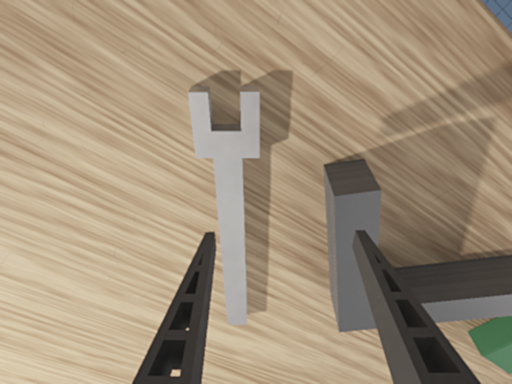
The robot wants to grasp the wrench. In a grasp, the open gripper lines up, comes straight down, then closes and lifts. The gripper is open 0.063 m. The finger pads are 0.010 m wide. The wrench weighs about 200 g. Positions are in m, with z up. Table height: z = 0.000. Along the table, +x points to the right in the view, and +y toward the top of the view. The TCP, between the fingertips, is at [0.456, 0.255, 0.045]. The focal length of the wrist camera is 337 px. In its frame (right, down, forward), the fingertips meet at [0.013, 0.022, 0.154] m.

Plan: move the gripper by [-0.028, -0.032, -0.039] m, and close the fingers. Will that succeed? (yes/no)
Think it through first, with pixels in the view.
Open fingertips: [178, 234] and [282, 233]
Their height above the table: 0.006 m
Way in: clear.
The fingers overlap it by 0.003 m from their tips.
Width at the pads: 0.014 m
Once gripped, the pads press on it head-on.
Weight: about 200 g
Center of mass: [232, 222], 0.008 m horizontally from the middle of where it's gripped
The pads can hold that.
Answer: yes

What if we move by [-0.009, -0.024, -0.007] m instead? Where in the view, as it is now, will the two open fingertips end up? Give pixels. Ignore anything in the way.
[203, 264] and [325, 263]

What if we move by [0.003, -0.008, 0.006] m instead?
[222, 262] and [360, 260]

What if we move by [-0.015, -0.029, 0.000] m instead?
[189, 282] and [313, 281]

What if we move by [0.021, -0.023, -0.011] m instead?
[260, 256] and [380, 255]
